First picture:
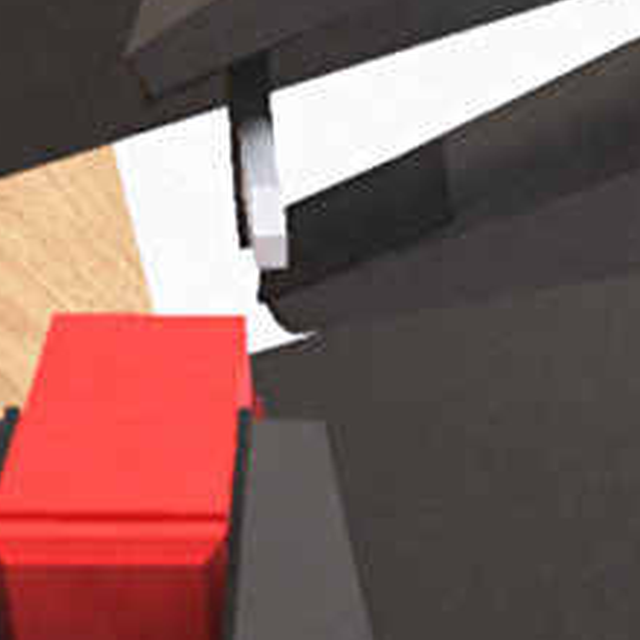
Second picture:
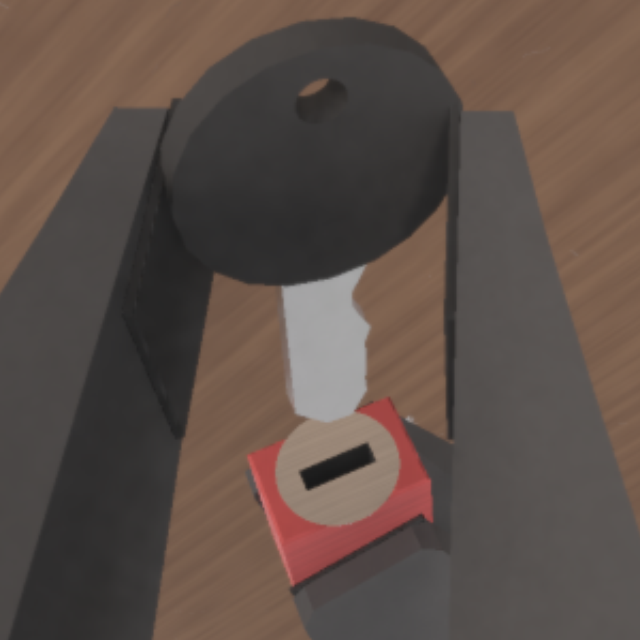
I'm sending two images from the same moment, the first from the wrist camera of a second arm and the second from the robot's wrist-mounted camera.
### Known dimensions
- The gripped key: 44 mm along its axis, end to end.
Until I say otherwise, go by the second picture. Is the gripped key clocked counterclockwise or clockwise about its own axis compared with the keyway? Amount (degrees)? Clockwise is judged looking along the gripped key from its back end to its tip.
Clockwise, 1°

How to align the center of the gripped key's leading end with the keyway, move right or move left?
Left

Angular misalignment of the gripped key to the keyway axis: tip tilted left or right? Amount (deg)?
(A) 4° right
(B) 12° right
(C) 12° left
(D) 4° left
D

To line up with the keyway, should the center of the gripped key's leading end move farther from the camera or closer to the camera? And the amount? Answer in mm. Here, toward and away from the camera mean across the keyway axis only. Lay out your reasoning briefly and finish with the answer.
The second picture: tip at [335, 408], keyway at [337, 466]
The first picture: tip at [270, 250], keyway at [160, 429]
Let g be the gap along the axis, d the offset away from the second picture's camera, and s the offset to the right in the second picture
s ≈ 0.8 mm
In the second picture it looks 5.4 mm out along the axis: 0.44 g + 0.9 d - 0.01 s = 5.4
In the first picture it looks 15.5 mm out along the axis: 0.56 g - 0.33 d - 0.76 s = 15.5
Solving: g = 25.1 mm, d = -6.3 mm
Answer: Farther, 6.3 mm

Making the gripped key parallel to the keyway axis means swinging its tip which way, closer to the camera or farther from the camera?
Farther

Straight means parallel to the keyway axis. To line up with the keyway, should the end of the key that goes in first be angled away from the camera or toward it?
away

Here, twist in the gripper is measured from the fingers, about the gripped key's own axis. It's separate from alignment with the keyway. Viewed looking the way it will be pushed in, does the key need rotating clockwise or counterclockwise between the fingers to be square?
clockwise
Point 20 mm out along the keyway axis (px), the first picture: [185, 285]
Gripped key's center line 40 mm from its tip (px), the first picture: [244, 101]
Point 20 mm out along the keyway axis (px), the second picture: [321, 380]
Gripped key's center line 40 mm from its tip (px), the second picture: [313, 77]
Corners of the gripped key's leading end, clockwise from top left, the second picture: [318, 402], [343, 394], [352, 414], [327, 422]
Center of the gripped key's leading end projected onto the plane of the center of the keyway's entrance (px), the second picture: [354, 515]
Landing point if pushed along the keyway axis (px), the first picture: [255, 424]
